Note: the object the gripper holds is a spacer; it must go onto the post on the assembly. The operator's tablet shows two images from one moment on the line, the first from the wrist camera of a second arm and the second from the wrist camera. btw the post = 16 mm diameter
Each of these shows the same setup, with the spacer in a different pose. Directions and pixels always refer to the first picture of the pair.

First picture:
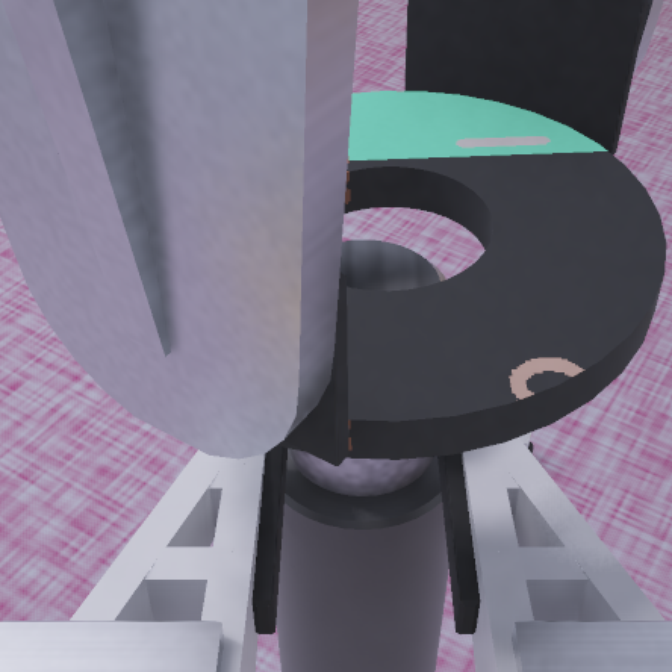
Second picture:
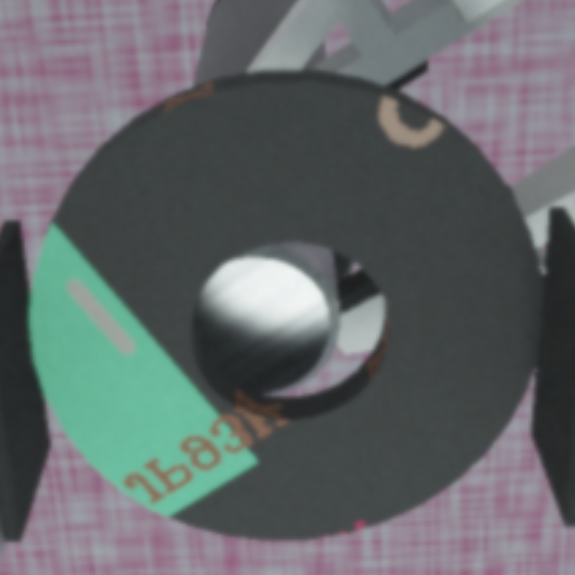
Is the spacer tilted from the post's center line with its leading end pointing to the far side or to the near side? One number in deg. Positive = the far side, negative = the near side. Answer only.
1

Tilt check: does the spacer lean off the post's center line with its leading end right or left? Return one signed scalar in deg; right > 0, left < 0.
2

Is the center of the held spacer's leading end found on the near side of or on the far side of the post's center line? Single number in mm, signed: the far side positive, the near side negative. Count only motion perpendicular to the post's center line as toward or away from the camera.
-4.9
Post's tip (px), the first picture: (364,284)
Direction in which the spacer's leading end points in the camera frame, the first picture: [0.04, 0.68, 0.73]

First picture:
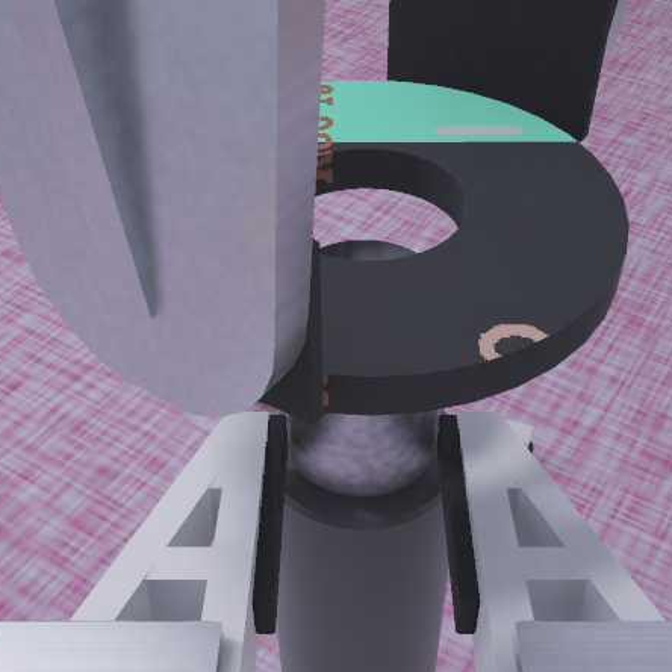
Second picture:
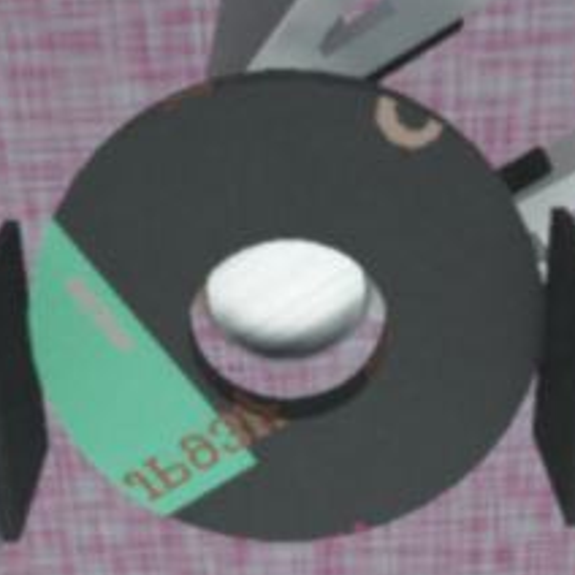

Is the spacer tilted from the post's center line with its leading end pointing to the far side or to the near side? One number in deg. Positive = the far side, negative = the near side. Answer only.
0

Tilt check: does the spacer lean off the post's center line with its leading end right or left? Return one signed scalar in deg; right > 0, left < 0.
0

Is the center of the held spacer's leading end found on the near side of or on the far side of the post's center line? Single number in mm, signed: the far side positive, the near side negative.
-0.2
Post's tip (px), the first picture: (364,284)
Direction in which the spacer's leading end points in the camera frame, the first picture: [0.00, 0.69, 0.72]

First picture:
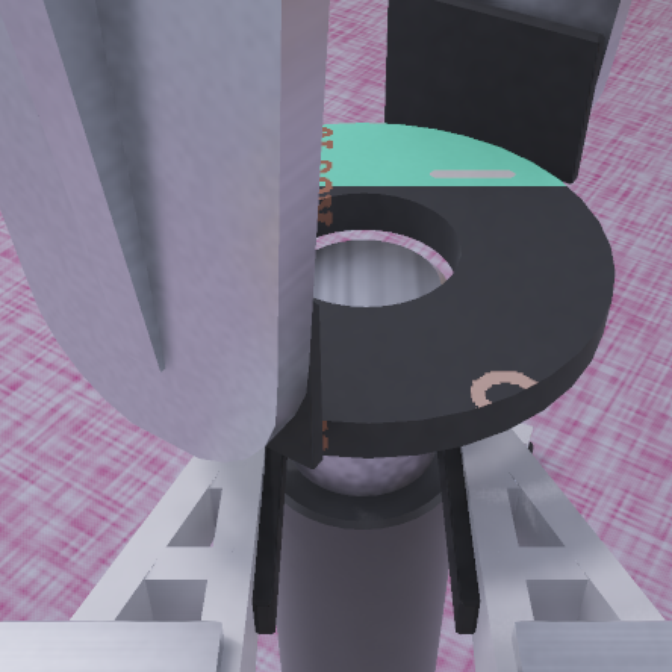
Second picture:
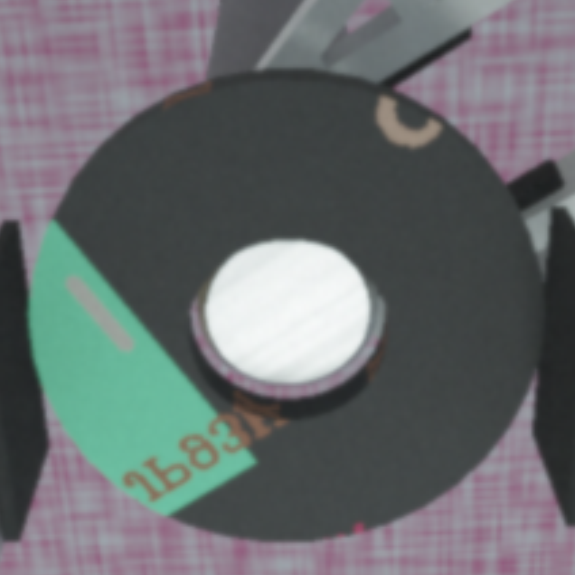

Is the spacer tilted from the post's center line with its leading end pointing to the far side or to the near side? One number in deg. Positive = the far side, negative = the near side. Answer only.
0

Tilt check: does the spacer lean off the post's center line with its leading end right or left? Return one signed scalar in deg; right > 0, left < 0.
0

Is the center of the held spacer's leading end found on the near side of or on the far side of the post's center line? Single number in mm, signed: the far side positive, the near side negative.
0.0
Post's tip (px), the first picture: (364,284)
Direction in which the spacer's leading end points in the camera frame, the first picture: [0.00, 0.69, 0.72]
